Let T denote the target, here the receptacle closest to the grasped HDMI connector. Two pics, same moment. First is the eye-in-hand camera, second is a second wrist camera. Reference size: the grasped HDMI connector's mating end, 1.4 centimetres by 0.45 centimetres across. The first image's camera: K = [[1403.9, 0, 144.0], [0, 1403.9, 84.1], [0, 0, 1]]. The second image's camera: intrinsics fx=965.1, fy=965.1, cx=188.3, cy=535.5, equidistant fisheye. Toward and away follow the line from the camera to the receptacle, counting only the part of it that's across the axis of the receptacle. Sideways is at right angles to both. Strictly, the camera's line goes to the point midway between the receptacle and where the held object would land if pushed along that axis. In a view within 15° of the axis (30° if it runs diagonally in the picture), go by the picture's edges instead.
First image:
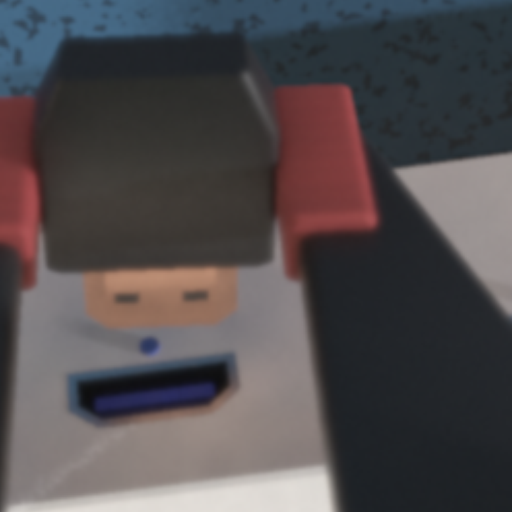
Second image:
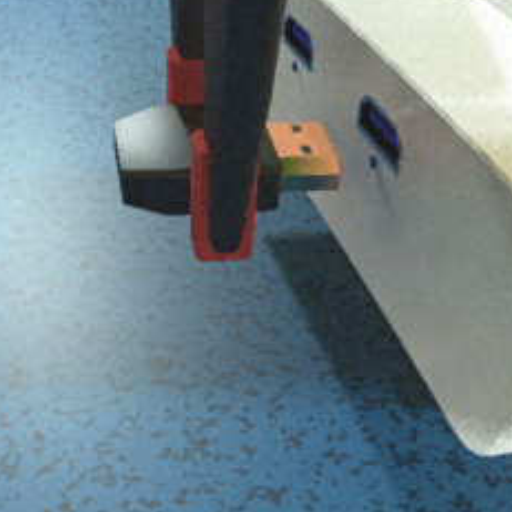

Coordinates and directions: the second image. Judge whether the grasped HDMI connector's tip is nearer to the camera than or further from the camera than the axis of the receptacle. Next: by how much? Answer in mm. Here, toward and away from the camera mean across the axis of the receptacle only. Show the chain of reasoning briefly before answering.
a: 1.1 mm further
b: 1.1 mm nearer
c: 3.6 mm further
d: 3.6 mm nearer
The second image: leading end at (329, 151), receptacle at (379, 129)
The first image: leading end at (161, 309), receptacle at (153, 391)
Let g be the gap along the axis, d the offset away from the second image's camera, and s the offset downward in the second image
s ≈ 2.9 mm
In the second image it looks 7.4 mm out along the axis: 0.92 g + 0.39 d = 7.4
In the first image it looks 2.2 mm across the axis (right is positive): 0.92 d - 0.39 s = 2.2
Solving: g = 6.5 mm, d = 3.6 mm
Answer: c

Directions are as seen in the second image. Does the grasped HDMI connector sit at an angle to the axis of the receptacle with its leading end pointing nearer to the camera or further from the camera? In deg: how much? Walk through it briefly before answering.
Leading end at (329, 151)
30 mm back along its center line: (118, 161)
If it were straight, that would be at (120, 168)
The difference has a component of 2.6 px further from the camera
At about 1.0 px/mm, that's 2.6 / 1.0 = 2.6 mm
Its rear end leans asin(2.6 / 30) = 5° that way, so its leading end points nearer to the camera
Answer: 5 deg nearer

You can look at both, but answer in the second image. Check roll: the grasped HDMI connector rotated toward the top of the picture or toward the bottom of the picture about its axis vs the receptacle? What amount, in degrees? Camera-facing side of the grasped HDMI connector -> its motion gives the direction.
3 deg down

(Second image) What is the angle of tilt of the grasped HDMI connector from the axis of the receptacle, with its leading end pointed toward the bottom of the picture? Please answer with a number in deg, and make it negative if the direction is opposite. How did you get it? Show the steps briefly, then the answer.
Leading end at (329, 151)
30 mm back along its center line: (118, 161)
If it were straight, that would be at (120, 168)
The difference has a component of 6.8 px toward the top of the picture
At about 7.12 px/mm, that's 6.8 / 7.12 = 1.0 mm
Its rear end leans asin(1.0 / 30) = 2° that way, so its leading end points toward the bottom of the picture
Answer: 2

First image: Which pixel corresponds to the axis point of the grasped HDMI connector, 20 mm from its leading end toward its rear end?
(156, 149)

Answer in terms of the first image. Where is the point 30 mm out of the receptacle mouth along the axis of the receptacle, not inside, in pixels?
(108, 161)

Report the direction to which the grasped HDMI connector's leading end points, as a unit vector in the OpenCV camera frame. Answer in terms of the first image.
[0.03, 0.77, 0.63]

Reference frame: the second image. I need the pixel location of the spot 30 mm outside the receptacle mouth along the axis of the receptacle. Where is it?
(170, 142)

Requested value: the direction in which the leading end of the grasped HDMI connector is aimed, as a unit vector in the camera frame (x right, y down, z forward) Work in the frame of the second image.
[0.99, -0.10, 0.09]

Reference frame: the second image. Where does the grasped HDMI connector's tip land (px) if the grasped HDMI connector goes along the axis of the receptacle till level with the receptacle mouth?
(370, 149)

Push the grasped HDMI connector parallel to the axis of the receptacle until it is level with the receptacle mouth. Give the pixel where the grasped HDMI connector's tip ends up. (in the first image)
(169, 353)
